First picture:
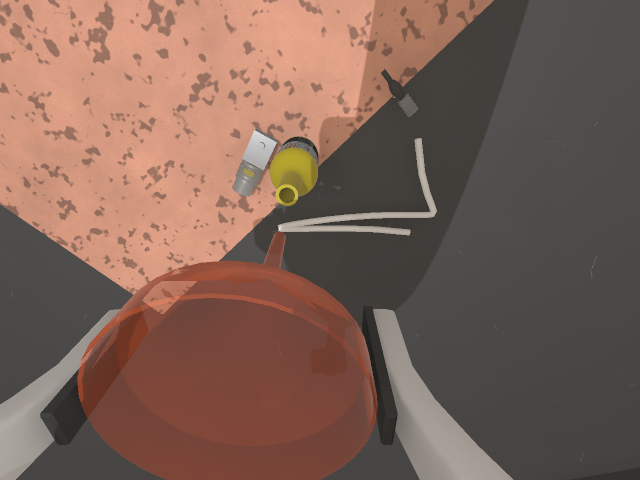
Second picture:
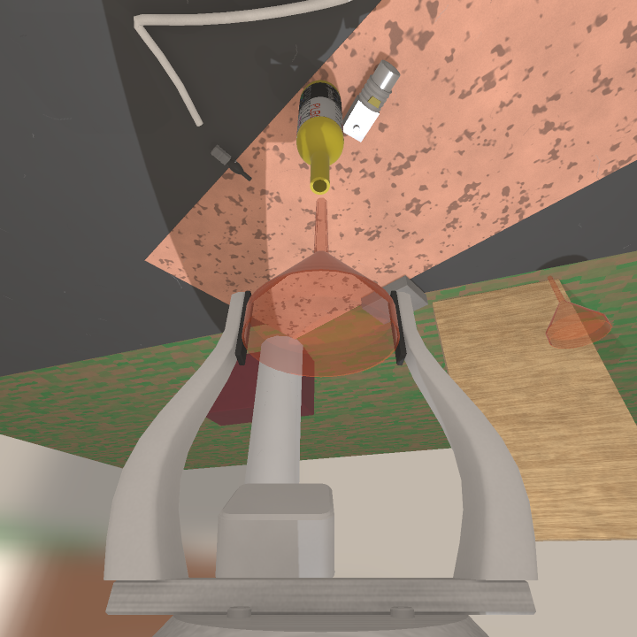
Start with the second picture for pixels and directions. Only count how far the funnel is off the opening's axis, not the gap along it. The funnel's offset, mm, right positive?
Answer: 0.9 mm
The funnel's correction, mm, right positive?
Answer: -0.9 mm
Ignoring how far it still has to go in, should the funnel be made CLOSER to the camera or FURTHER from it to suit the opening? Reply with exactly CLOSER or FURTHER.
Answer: FURTHER
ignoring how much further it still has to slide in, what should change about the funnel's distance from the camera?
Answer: make it farther
